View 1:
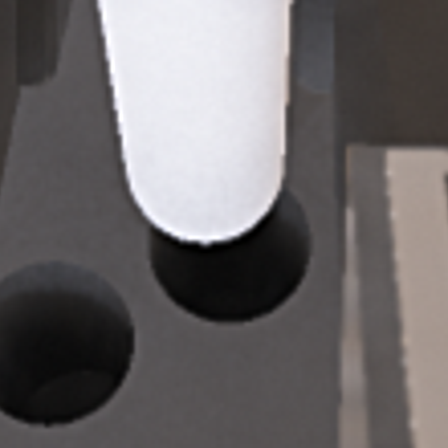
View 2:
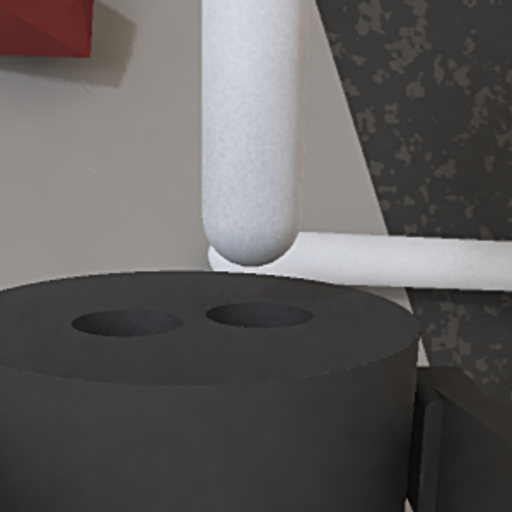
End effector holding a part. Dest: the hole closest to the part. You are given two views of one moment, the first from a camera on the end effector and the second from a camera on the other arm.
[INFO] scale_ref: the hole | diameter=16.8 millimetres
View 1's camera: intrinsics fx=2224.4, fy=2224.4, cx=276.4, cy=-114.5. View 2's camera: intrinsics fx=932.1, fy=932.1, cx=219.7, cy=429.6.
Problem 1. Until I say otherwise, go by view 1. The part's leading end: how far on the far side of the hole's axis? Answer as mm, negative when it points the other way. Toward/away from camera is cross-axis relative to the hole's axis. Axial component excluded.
4.1
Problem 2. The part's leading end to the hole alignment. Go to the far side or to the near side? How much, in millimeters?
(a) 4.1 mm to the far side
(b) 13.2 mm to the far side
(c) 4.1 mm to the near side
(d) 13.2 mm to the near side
c
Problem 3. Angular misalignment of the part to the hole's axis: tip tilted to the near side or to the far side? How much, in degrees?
0°
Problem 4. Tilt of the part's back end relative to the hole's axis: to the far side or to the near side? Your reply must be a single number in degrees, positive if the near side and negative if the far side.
0
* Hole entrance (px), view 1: (229, 243)
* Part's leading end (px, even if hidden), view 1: (206, 185)
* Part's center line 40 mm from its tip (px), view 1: (197, 39)
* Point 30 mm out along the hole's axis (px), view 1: (227, 149)
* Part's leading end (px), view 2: (251, 265)
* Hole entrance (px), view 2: (259, 314)
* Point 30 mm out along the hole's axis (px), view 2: (264, 109)
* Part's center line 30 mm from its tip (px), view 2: (254, 59)
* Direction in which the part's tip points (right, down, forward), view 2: [-0.01, 0.94, 0.35]
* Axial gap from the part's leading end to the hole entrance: 6.8 mm
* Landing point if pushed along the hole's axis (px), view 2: (250, 308)
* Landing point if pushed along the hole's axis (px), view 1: (207, 205)
